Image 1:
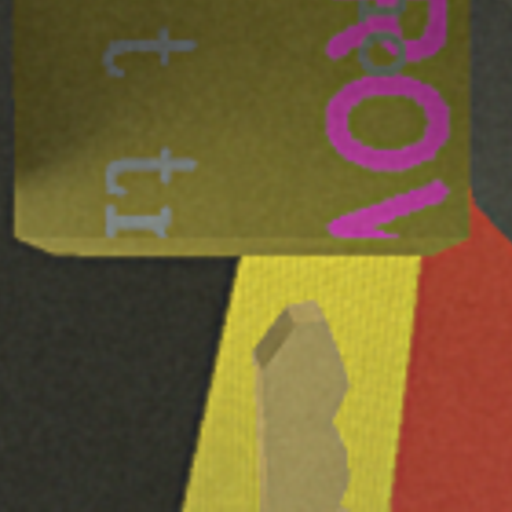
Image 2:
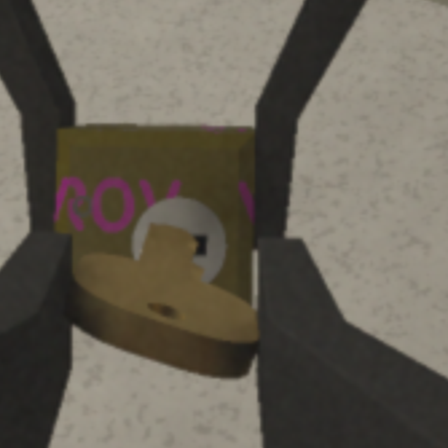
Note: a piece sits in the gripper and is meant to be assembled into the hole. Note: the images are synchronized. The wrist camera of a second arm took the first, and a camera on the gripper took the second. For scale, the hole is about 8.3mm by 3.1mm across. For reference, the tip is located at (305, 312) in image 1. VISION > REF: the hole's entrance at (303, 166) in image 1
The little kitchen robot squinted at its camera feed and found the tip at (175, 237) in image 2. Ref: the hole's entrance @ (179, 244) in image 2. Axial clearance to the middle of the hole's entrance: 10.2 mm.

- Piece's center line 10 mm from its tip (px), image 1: (311, 434)
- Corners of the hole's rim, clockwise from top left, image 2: (151, 233), (207, 235), (207, 256), (151, 254)
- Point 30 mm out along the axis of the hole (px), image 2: (163, 279)
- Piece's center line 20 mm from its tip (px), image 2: (169, 271)
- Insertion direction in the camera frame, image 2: [0.07, 0.08, 0.99]
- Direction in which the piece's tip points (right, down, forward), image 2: [0.04, 0.01, 1.00]
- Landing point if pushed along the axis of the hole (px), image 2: (180, 227)
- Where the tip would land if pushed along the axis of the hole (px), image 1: (305, 180)
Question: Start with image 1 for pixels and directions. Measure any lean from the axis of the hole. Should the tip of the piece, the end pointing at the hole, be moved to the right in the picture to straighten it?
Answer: Yes
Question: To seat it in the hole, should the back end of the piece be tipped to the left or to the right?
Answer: left
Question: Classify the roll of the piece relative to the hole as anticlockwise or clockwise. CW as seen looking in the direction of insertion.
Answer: Clockwise
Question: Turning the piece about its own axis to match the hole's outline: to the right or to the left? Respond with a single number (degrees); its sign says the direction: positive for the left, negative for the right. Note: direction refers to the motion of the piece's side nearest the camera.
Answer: 17
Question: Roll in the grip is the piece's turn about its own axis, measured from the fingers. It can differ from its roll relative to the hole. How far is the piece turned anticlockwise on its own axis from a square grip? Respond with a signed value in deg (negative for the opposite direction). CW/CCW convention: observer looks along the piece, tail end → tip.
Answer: -17
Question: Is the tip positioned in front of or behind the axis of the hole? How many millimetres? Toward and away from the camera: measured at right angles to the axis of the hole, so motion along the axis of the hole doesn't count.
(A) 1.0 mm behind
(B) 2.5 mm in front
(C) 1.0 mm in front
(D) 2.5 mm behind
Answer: B
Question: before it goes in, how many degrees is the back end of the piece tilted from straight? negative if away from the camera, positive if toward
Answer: -4°
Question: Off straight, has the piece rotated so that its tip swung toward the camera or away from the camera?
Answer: Toward the camera
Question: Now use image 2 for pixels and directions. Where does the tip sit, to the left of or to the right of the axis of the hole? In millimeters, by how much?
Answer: 0.1 mm right
